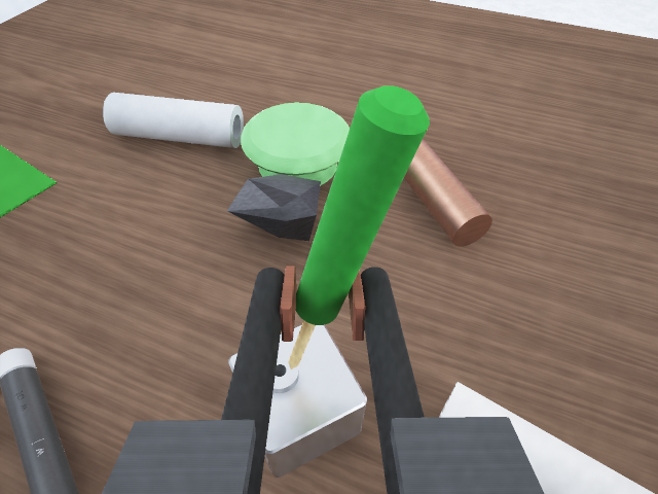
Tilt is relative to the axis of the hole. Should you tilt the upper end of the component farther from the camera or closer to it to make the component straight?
farther
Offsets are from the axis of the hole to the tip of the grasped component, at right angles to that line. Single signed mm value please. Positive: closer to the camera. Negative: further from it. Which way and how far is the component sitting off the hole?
2.7
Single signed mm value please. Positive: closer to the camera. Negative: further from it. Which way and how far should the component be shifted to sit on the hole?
-2.7
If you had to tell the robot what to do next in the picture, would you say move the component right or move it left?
I'd say move it left.
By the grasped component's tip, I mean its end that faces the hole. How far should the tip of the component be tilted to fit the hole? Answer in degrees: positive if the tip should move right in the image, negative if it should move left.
+13°
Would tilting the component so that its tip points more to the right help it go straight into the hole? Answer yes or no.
yes
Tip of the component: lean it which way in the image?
Right
